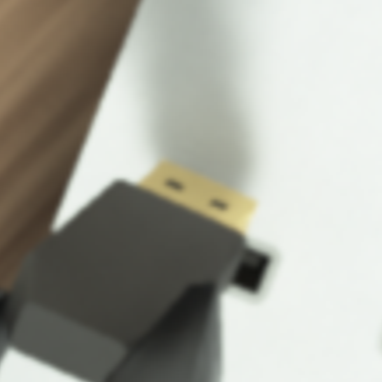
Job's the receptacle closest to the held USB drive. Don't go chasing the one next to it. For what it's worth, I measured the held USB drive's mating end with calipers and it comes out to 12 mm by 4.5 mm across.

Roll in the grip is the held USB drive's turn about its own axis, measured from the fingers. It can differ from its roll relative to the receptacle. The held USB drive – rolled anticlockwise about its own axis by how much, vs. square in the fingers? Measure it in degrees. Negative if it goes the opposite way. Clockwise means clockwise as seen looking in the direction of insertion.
-24
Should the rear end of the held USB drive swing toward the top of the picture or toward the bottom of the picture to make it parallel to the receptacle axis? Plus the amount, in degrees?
Down, 1°
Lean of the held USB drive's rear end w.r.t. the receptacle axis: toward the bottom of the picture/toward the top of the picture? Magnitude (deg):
Up, 1°
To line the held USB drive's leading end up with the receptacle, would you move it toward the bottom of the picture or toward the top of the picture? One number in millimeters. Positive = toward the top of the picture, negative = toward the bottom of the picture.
-7.3
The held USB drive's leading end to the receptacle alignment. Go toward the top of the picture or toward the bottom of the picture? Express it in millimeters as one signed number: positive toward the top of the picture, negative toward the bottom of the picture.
-7.3
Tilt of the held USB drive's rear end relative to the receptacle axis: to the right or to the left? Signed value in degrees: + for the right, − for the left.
-2
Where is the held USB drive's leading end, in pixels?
(203, 197)
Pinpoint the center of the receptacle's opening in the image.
(214, 255)
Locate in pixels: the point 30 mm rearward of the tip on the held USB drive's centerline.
(109, 301)
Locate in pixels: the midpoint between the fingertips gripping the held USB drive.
(102, 312)
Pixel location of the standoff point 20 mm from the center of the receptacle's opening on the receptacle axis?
(165, 330)
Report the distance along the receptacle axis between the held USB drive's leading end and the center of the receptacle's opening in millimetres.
2.2 mm
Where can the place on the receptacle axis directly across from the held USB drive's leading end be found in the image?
(210, 263)
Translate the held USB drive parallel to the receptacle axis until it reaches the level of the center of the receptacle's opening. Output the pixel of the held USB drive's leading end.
(208, 191)
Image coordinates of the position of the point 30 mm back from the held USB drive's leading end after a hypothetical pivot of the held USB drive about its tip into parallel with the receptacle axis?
(120, 306)
